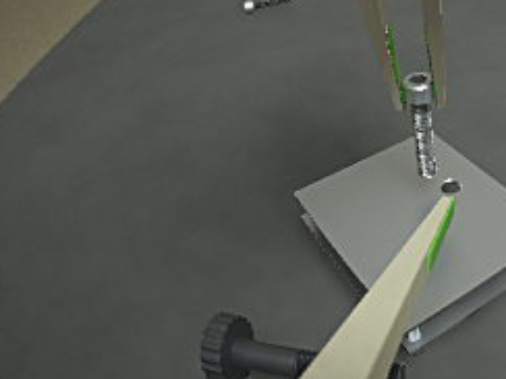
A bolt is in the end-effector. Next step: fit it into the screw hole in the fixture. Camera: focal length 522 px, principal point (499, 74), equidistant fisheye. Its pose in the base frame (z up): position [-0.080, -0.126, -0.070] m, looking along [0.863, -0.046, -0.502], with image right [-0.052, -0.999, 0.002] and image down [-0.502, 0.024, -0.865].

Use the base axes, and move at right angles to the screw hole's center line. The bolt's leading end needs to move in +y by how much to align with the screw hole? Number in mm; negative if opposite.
-9
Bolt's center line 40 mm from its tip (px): (419, 92)
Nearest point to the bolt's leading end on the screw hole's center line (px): (448, 166)
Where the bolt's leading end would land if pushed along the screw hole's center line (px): (429, 192)
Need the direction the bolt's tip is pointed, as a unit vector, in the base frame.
[0.00, 0.00, -1.00]
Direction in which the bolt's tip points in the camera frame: [0.00, 0.86, 0.50]
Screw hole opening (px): (450, 186)
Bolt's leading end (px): (427, 172)
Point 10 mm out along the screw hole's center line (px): (449, 169)
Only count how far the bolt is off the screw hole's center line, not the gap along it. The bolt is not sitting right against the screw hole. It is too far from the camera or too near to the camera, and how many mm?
Too near to the camera, by 3 mm.
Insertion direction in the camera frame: [0.00, 0.86, 0.50]
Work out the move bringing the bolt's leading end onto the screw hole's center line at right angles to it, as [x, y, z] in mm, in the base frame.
[3.7, -9.0, 0.0]
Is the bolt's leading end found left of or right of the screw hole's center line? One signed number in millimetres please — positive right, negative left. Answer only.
-9
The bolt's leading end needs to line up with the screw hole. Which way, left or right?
Right
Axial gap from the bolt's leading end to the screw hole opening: 12 mm
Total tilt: 0 deg
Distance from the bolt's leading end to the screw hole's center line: 10 mm
